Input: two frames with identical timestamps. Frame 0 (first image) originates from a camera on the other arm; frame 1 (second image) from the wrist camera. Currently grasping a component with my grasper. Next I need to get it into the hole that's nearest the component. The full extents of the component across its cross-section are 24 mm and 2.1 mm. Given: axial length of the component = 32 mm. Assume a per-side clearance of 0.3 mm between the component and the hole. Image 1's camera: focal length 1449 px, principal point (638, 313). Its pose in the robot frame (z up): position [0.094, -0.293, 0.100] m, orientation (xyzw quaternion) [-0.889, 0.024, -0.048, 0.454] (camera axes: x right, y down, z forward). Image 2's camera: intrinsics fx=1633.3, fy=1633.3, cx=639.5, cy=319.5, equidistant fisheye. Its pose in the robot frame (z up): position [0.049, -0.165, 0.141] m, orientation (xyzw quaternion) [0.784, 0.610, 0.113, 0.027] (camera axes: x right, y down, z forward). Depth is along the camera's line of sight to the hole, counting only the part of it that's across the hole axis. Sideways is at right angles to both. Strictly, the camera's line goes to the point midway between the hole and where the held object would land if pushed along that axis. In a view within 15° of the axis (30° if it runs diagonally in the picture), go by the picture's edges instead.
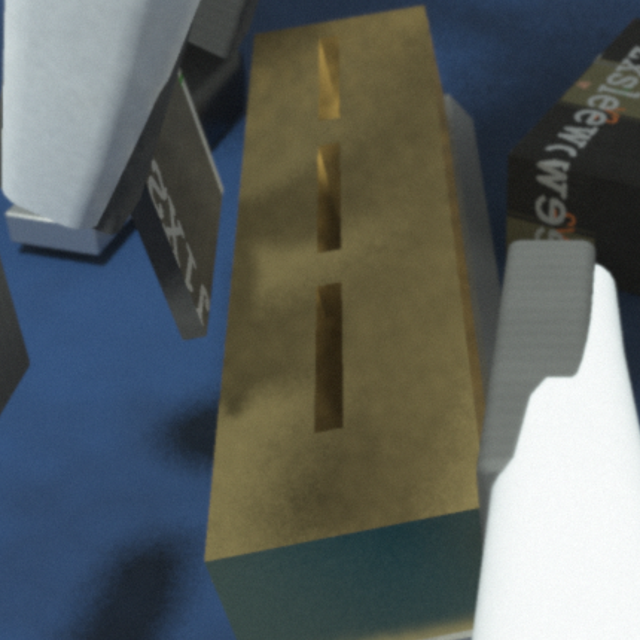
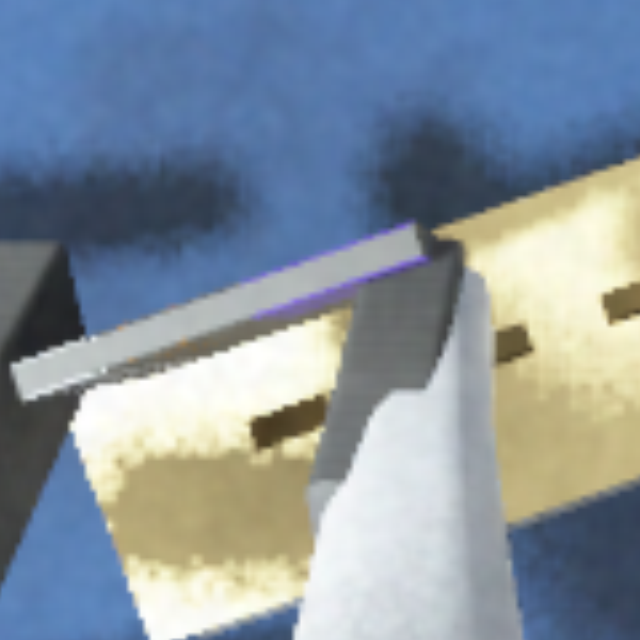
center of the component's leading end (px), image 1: (205, 261)
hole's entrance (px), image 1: (329, 352)
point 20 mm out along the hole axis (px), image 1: (279, 188)
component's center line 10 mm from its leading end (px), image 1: (170, 172)
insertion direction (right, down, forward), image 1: [0.10, 0.79, 0.60]
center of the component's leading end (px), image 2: (297, 311)
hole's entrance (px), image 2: (389, 386)
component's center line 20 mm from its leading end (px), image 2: (250, 311)
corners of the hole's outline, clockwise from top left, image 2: (245, 420), (524, 321), (535, 352), (257, 451)
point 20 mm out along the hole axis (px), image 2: (371, 403)
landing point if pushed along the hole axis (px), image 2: (320, 308)
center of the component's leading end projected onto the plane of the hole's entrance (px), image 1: (249, 387)

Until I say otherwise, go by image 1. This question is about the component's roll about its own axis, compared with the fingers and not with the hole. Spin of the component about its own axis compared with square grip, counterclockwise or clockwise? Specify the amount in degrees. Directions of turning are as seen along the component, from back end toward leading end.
19° counterclockwise

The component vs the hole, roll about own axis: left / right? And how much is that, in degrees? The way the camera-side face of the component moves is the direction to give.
0°

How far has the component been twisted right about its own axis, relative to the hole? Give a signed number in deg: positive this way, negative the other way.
0

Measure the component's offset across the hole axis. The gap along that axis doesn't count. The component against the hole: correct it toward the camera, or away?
away

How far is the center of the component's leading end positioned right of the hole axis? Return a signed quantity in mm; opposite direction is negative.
-9

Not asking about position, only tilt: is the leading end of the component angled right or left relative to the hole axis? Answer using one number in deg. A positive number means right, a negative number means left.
1

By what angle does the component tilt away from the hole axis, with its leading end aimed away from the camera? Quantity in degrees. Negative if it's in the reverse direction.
1

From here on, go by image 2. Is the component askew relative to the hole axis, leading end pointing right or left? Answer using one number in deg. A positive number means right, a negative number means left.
2

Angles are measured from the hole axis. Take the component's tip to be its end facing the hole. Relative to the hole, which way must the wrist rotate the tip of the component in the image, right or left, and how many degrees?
Left, 2 degrees
